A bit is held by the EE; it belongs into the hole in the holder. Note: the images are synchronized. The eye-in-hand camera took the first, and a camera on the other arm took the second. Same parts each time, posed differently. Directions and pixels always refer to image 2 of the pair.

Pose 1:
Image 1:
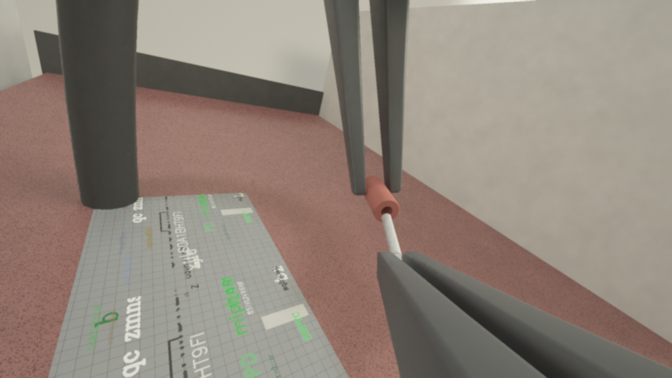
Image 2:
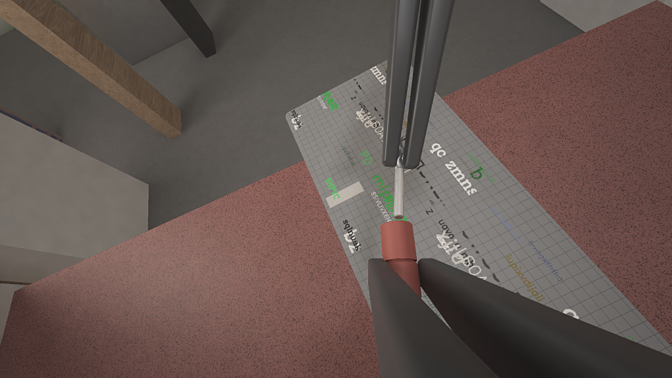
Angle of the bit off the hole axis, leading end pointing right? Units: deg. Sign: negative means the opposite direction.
-7
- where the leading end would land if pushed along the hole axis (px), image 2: (399, 225)
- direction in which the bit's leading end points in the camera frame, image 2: [-0.14, 0.85, -0.51]

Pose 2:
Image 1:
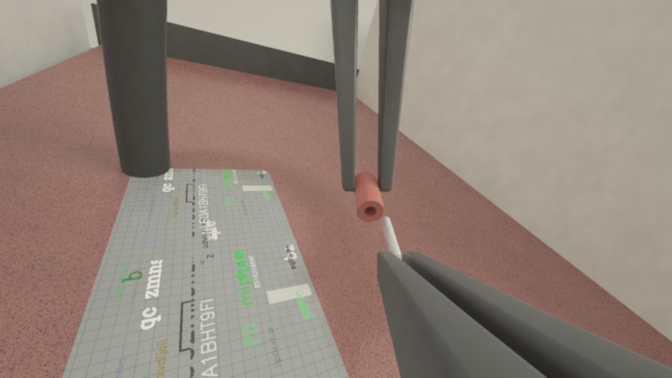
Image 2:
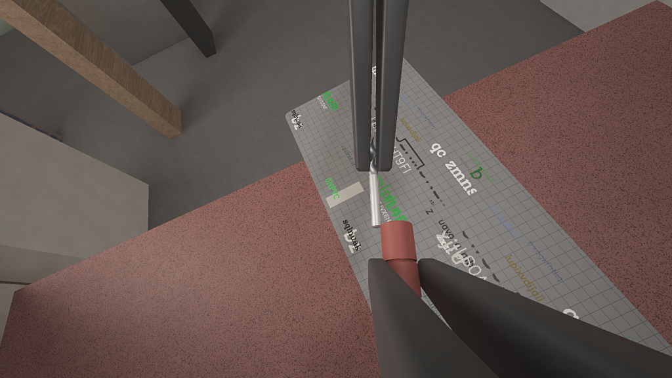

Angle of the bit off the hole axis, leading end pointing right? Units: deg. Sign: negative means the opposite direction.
0
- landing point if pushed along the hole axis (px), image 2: (376, 228)
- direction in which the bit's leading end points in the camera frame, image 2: [0.00, 0.92, -0.38]

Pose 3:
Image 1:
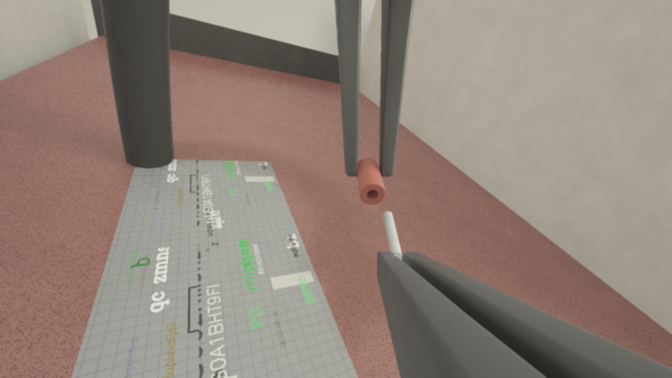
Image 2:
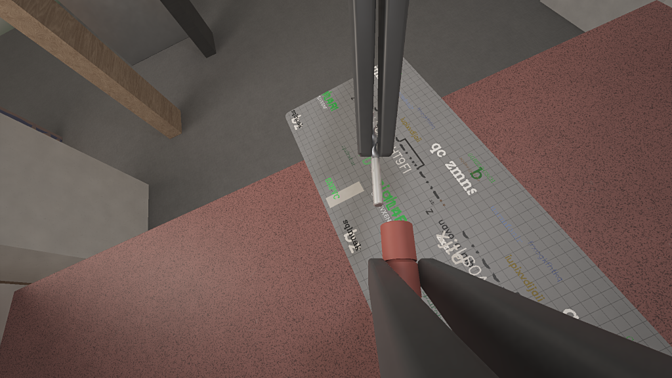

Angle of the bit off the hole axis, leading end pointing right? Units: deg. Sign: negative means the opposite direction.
0
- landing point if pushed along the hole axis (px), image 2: (380, 227)
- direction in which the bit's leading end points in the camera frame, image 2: [-0.01, 0.88, -0.48]

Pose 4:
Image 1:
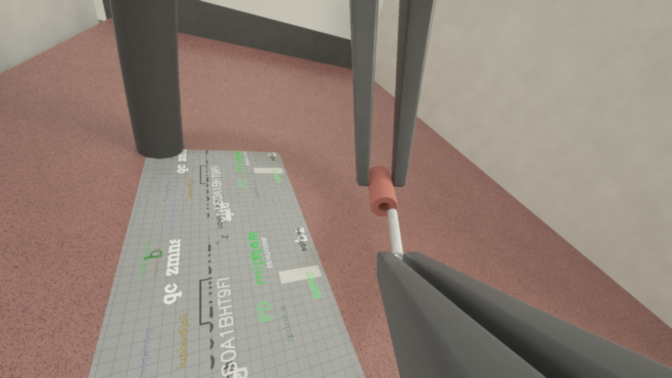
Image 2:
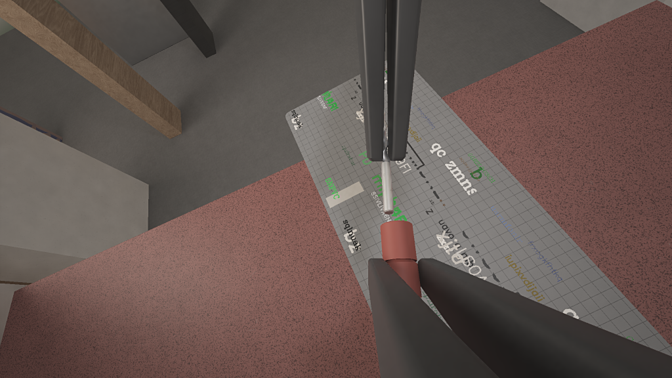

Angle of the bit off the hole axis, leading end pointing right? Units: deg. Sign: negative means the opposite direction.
-1
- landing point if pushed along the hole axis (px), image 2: (389, 223)
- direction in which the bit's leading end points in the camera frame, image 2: [-0.04, 0.87, -0.49]

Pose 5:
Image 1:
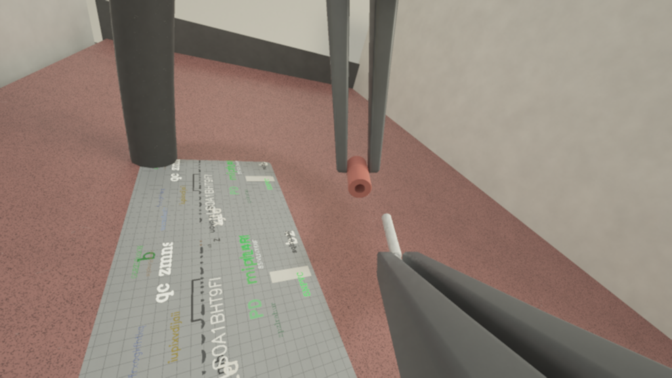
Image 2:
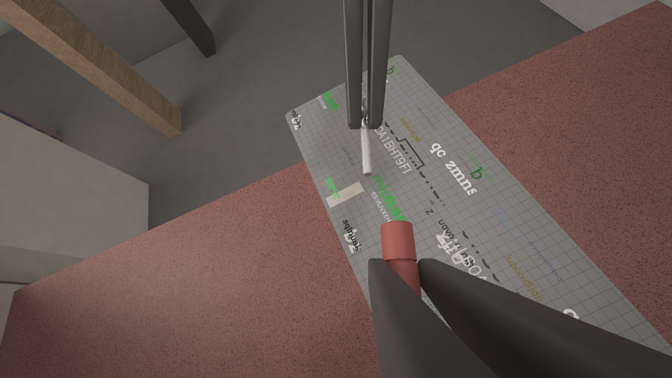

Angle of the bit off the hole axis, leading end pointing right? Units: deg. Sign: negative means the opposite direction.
0
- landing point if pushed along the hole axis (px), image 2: (370, 225)
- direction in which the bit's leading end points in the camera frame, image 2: [0.00, 0.90, -0.43]
